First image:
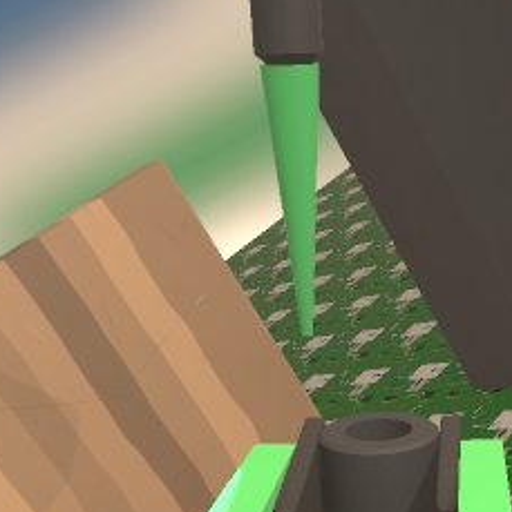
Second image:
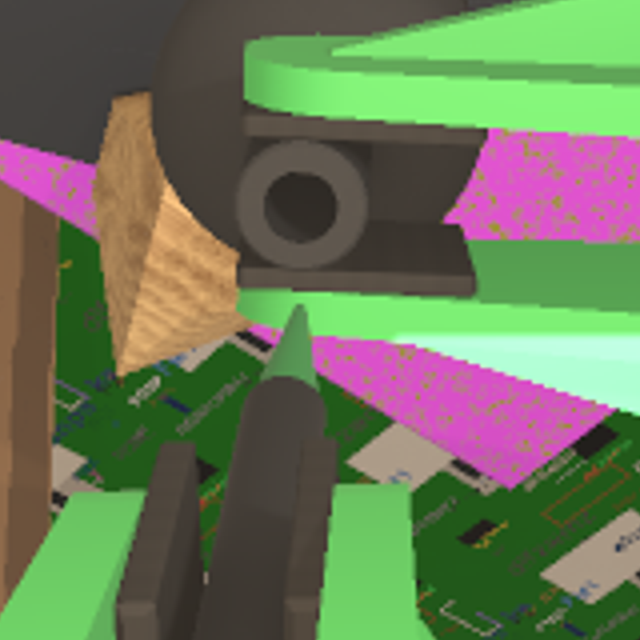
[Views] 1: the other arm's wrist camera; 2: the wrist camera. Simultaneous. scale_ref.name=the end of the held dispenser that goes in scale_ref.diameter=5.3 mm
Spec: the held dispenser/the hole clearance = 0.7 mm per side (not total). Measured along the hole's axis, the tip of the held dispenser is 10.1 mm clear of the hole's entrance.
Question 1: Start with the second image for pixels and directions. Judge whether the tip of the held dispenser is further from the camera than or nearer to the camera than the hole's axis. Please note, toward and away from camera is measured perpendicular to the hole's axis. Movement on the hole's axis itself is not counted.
further
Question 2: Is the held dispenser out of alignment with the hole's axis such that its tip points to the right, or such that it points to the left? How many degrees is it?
0°
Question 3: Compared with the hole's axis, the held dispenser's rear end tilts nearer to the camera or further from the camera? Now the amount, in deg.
0°
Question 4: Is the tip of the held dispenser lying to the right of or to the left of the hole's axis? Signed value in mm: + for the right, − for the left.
1
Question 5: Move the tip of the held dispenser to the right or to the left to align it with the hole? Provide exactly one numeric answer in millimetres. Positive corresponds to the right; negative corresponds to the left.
-1
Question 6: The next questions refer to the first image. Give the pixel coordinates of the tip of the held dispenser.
[307, 334]
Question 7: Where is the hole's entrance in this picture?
[378, 429]
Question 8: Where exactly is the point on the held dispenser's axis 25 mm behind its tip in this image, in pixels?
[289, 69]
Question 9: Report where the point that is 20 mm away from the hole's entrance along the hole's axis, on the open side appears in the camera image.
[368, 231]
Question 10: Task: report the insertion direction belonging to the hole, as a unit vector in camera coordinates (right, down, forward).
[0.02, 0.96, 0.28]
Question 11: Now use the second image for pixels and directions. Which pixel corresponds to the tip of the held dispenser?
[300, 309]
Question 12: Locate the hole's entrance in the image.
[300, 207]
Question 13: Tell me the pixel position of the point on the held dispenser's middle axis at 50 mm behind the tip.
[263, 544]
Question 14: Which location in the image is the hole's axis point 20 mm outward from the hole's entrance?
[289, 269]
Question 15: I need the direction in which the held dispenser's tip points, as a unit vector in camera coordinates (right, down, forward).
[-0.03, -0.30, 0.95]
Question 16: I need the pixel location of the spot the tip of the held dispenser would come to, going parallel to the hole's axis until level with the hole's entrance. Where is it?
[305, 275]
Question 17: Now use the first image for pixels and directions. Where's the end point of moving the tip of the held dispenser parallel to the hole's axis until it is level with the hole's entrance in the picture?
[314, 433]
